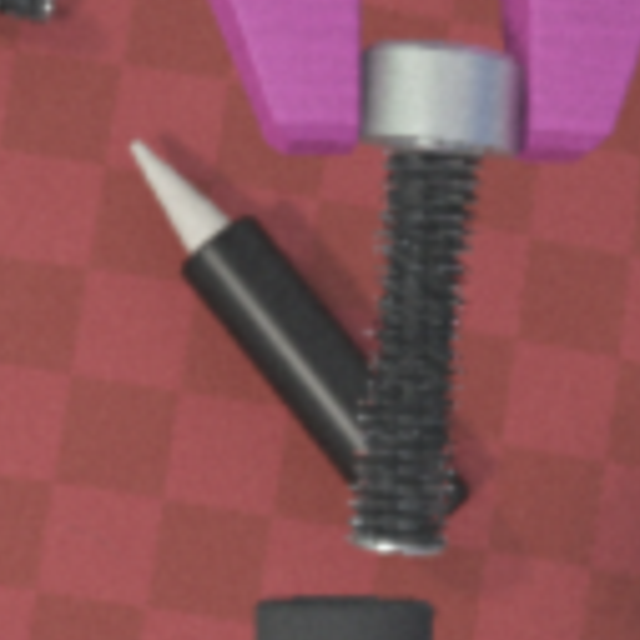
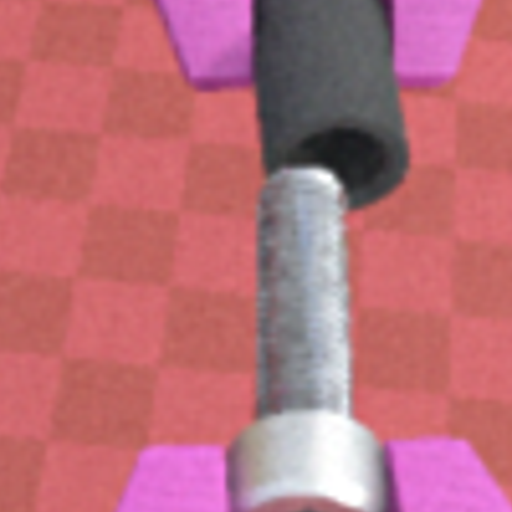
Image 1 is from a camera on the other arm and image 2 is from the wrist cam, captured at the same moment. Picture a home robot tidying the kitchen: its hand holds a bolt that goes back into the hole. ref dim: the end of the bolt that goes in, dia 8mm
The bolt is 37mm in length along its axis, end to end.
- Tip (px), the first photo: (395, 546)
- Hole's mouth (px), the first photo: (344, 601)
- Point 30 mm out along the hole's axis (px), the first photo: (344, 205)
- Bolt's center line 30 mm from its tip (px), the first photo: (434, 149)
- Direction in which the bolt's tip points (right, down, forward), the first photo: [-0.08, 0.98, 0.18]
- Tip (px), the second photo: (300, 198)
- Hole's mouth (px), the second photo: (337, 167)
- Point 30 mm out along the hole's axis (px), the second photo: (374, 443)
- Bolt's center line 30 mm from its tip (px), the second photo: (304, 461)
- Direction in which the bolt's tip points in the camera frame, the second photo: [0.08, -0.72, 0.69]
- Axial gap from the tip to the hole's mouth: 4.2 mm
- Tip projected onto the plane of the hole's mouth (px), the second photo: (296, 164)
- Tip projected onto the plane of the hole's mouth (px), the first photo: (395, 601)

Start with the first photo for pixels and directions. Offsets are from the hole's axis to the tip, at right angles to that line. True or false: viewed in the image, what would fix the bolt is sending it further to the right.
False

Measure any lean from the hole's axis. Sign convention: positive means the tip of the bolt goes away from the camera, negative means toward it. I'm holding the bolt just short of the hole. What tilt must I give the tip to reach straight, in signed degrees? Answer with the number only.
-5

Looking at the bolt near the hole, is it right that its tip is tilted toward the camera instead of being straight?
No

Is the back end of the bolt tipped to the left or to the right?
right
